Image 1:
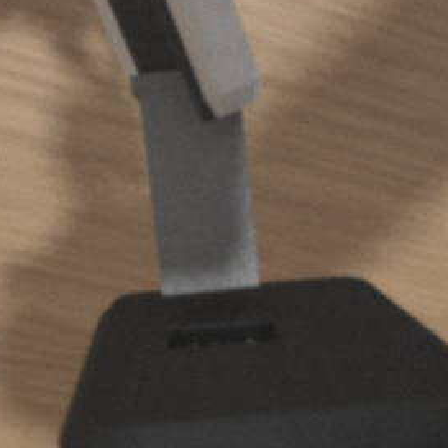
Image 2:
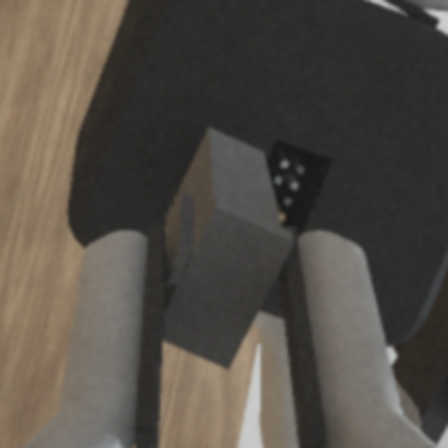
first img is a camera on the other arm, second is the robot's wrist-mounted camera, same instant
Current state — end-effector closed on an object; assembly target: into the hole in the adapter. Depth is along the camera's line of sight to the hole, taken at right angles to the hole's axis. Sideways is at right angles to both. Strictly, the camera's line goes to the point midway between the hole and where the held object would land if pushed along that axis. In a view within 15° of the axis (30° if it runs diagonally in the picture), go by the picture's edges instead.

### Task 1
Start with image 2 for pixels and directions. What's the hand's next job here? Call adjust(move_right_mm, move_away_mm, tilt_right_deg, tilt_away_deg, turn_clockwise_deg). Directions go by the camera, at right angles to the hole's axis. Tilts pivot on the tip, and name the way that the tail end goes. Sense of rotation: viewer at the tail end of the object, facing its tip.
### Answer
adjust(6.7, 5.8, 5, 2, -4)
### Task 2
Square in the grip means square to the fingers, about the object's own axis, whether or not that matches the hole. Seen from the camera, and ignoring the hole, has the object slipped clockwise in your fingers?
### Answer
Yes
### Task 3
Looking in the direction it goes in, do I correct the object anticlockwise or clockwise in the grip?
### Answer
anticlockwise
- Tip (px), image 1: (211, 286)
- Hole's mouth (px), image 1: (222, 333)
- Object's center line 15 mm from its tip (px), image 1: (197, 158)
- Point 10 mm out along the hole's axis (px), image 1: (216, 240)
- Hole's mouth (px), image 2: (285, 195)
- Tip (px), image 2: (214, 182)
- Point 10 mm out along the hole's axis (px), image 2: (304, 231)
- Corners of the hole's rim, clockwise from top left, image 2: (275, 139), (333, 159), (295, 251), (238, 231)
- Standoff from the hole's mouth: 3 mm
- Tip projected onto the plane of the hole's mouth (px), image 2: (211, 173)
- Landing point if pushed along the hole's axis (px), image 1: (212, 310)
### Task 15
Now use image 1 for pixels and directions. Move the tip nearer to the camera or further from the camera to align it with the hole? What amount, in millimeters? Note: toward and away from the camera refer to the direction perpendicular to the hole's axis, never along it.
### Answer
9 mm nearer
